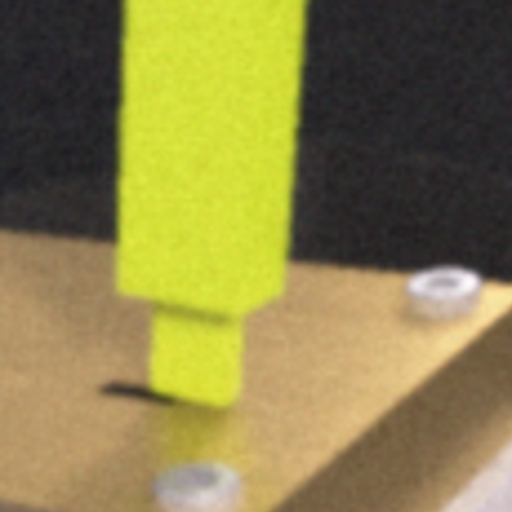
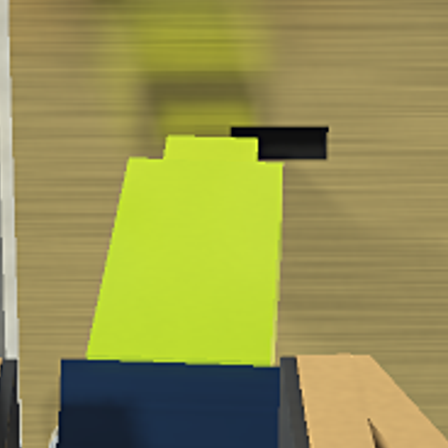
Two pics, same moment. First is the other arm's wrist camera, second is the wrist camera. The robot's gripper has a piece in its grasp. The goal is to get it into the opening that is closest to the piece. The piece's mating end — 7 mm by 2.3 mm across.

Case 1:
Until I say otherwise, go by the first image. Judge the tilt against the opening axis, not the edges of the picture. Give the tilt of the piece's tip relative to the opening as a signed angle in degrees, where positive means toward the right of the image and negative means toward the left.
-6°
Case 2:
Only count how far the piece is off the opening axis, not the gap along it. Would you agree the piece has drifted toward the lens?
Yes
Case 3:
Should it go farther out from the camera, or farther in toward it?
Farther out from the camera, 2 mm.
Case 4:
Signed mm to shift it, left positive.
4 mm
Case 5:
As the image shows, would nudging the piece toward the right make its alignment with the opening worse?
Yes
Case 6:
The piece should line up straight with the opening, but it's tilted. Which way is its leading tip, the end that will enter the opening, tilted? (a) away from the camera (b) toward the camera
b
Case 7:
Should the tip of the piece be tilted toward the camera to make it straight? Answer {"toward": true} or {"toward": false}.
{"toward": false}
